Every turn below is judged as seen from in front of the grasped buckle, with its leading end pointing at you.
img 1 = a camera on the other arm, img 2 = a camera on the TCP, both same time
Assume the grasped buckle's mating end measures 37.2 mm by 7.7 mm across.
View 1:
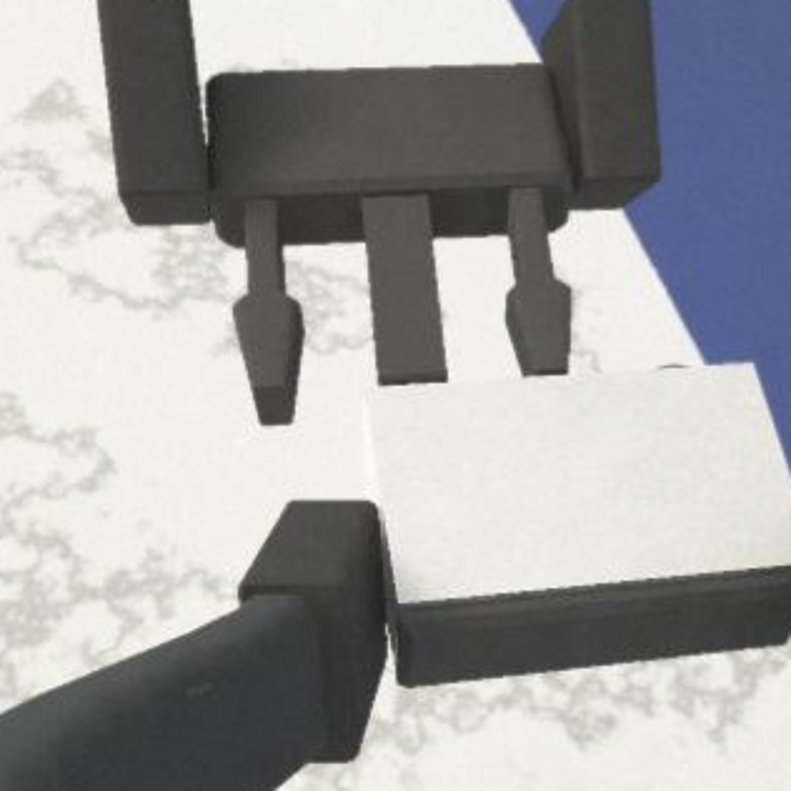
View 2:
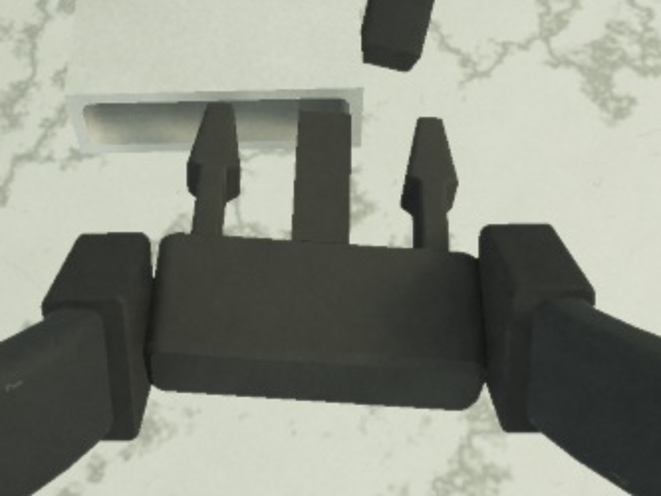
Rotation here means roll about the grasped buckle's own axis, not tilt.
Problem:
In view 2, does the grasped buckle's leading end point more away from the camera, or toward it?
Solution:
Away

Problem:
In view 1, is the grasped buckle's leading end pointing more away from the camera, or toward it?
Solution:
Toward

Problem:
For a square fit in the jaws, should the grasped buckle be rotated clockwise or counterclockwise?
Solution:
Clockwise
